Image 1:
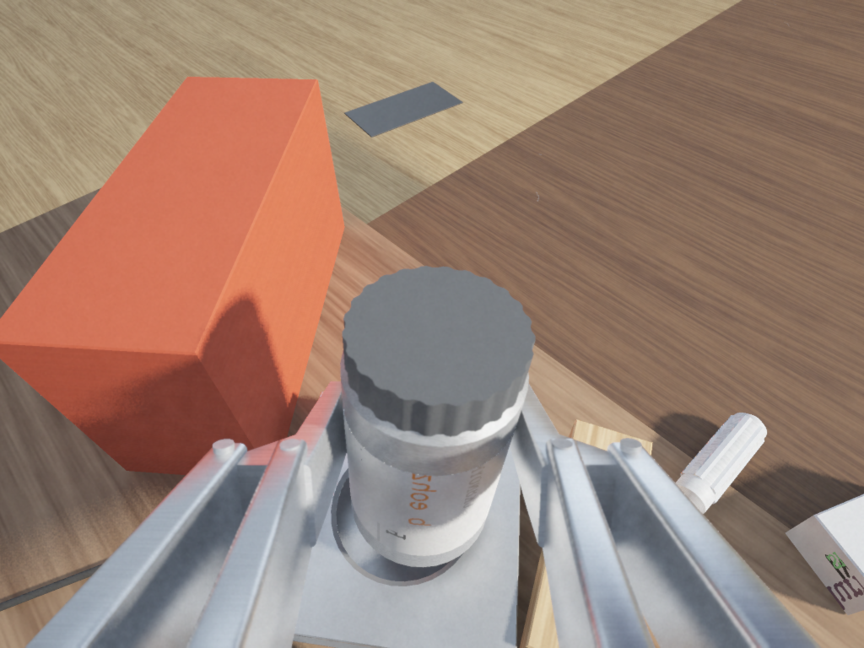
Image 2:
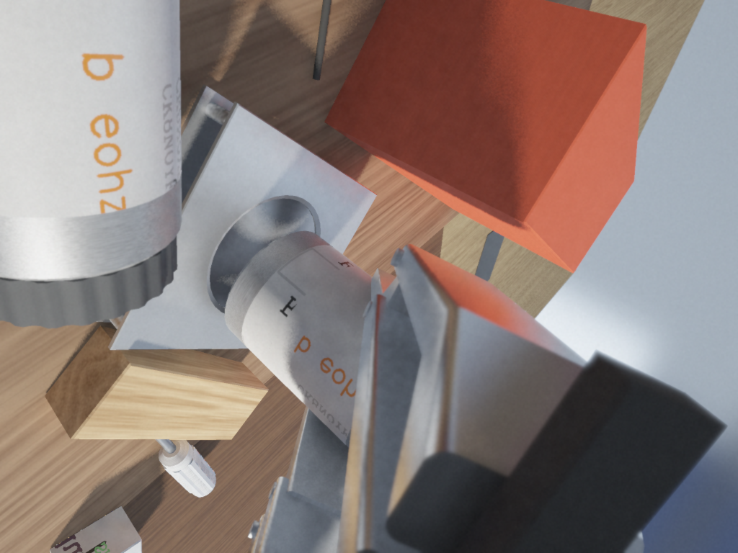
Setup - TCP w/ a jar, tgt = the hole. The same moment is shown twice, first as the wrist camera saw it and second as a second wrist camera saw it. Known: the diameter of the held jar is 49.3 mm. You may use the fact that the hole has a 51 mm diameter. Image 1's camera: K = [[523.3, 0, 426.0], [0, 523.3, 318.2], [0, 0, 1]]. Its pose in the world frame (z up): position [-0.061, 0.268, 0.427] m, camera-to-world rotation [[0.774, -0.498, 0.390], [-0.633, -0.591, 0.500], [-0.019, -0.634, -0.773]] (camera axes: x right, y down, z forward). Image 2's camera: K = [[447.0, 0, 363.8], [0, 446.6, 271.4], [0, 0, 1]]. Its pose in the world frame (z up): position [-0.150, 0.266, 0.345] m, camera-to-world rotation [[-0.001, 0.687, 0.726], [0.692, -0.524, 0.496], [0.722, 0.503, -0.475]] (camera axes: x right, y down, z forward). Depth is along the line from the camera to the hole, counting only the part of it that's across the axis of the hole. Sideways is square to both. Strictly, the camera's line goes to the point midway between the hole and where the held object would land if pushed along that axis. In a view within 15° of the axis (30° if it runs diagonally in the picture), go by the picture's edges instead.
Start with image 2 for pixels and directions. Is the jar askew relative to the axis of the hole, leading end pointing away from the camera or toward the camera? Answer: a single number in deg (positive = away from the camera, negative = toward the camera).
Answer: -7.2
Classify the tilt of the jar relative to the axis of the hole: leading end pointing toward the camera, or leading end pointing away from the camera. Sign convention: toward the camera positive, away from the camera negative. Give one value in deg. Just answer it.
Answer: 7.2
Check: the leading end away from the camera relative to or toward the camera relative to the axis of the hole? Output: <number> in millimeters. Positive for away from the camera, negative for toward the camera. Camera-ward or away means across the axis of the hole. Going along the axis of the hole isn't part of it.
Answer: 2.9
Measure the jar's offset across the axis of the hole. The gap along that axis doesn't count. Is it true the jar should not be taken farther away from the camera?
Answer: Yes
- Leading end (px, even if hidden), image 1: (419, 498)
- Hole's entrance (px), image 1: (403, 506)
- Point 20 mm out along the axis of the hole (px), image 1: (400, 485)
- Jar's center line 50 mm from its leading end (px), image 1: (428, 420)
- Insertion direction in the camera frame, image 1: [0.02, 0.63, 0.77]
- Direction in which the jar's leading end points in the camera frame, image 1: [-0.06, 0.71, 0.70]
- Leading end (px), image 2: (274, 281)
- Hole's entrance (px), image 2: (269, 259)
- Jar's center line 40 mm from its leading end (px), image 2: (348, 346)
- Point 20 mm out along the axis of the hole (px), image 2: (302, 285)
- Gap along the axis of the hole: 6.9 mm
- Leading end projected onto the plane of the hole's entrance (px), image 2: (263, 272)
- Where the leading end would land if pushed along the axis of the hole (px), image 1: (420, 505)
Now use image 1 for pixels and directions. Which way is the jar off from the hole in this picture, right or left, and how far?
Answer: Right, 6.2 mm
